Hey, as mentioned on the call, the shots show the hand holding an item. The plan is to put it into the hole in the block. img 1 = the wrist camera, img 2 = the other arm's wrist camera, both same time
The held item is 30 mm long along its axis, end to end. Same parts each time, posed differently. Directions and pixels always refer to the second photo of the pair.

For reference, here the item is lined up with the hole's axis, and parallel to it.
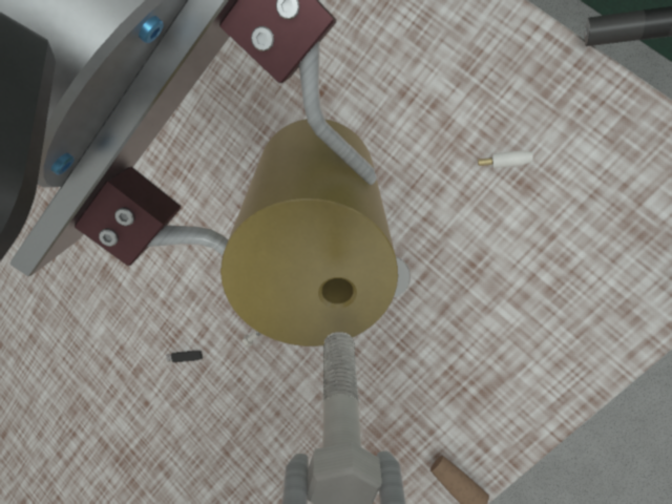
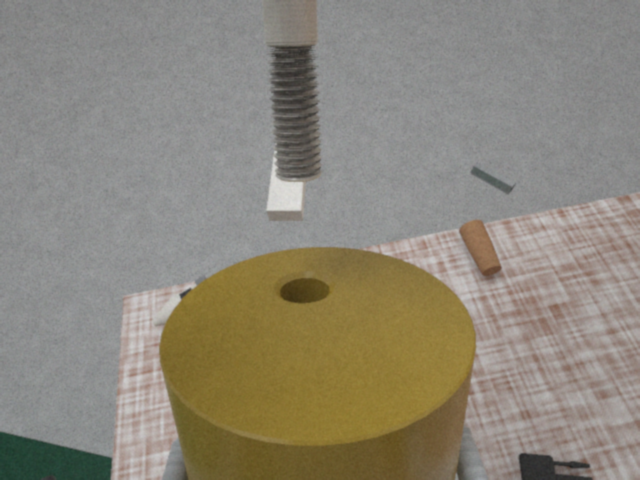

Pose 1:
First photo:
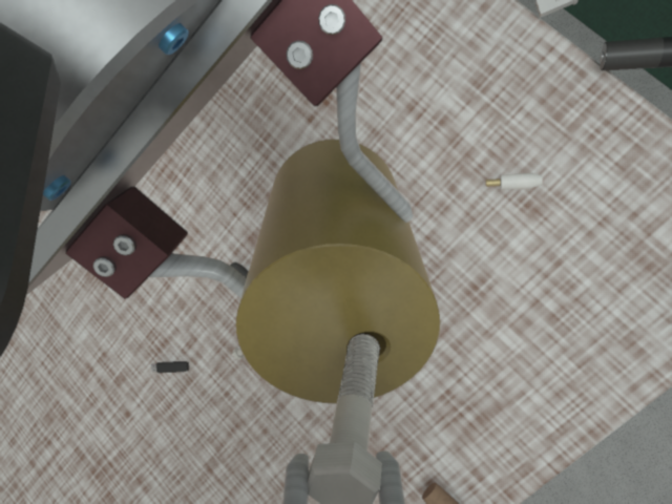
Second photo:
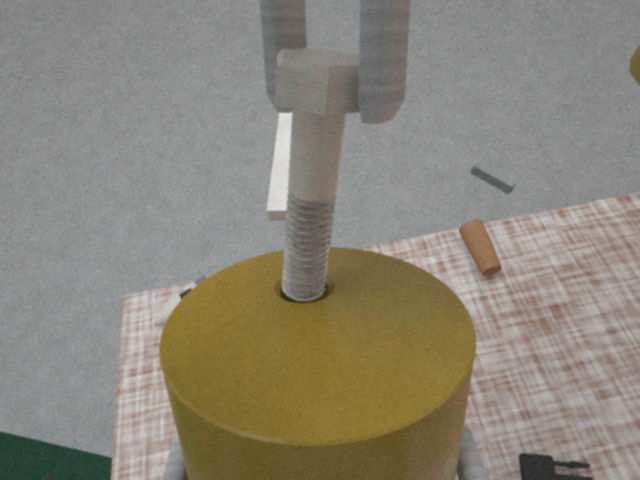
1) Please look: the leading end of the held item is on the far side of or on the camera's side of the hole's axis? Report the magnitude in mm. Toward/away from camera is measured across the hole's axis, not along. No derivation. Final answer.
1.5 mm to the camera's side

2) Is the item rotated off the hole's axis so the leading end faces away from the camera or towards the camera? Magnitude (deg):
8° away

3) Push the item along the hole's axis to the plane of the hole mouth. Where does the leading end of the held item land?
(303, 292)

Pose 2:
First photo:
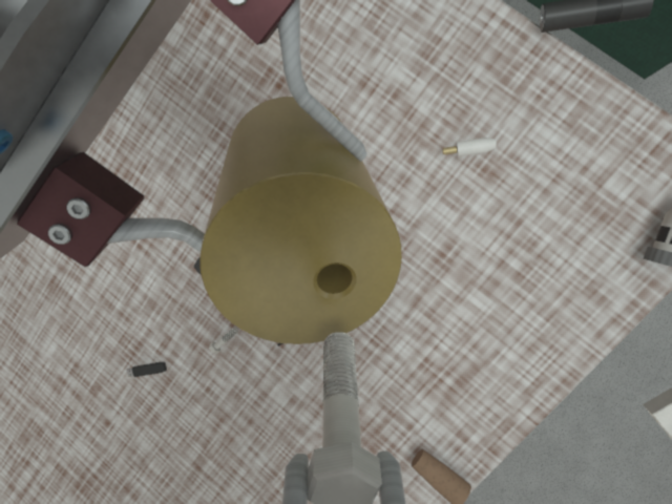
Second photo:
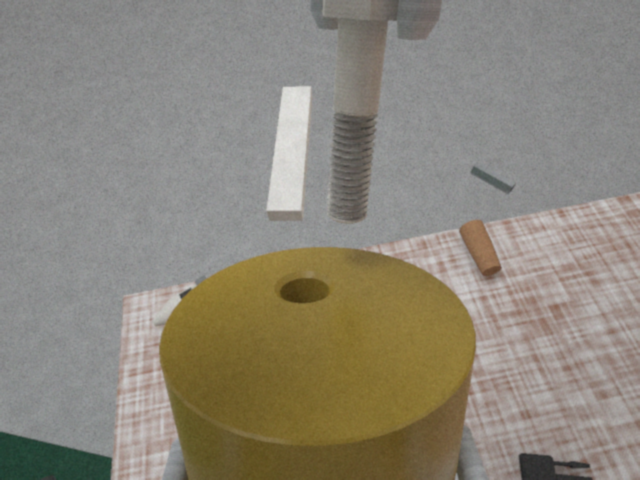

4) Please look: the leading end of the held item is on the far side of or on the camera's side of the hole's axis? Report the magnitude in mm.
5.9 mm to the far side

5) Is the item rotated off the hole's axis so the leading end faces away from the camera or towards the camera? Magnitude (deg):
4° away

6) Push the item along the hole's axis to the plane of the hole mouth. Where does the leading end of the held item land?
(346, 264)

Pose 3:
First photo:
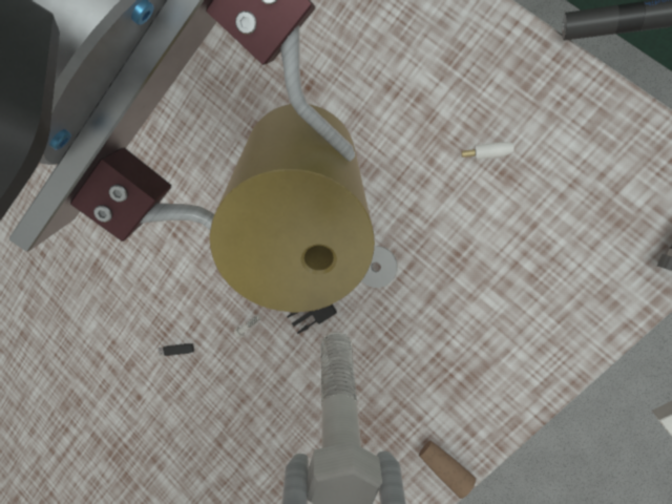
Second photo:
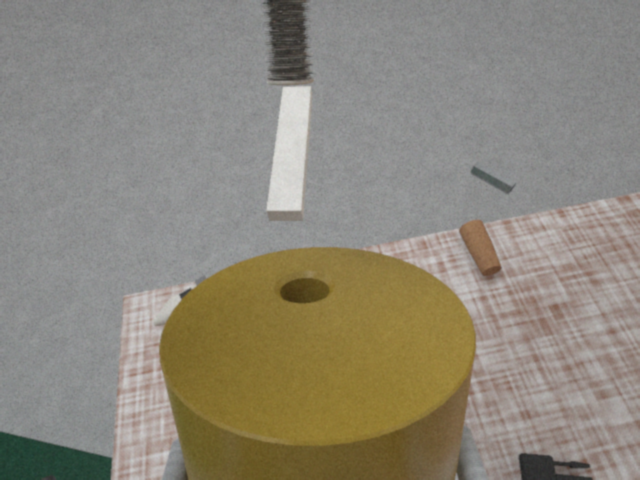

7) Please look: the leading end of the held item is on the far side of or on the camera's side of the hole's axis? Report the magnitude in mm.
3.9 mm to the far side

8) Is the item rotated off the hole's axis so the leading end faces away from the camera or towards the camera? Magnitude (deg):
0°

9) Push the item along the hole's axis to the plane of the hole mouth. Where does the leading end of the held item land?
(301, 272)

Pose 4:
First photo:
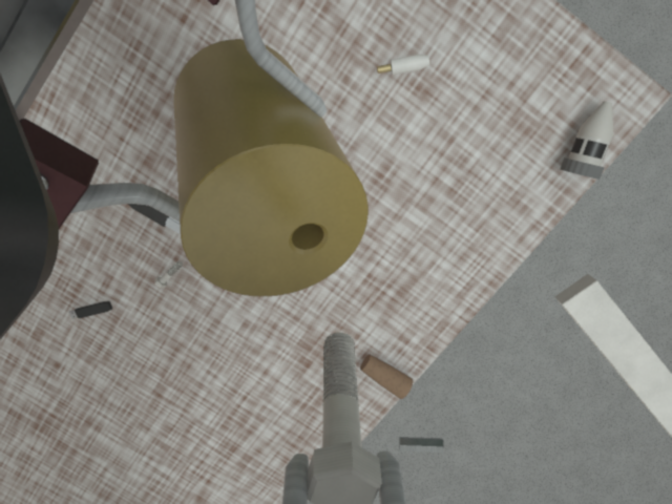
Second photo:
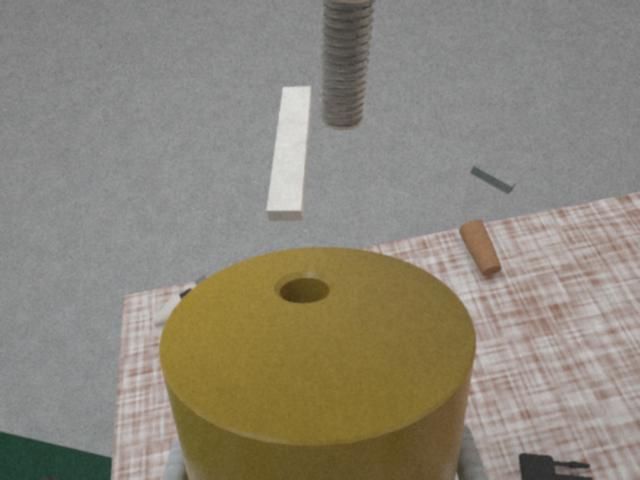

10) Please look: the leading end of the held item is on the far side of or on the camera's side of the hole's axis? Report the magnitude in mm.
6.4 mm to the far side

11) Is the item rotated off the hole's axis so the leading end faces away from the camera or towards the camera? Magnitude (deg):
19° away

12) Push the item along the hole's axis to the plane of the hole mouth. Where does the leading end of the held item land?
(342, 263)
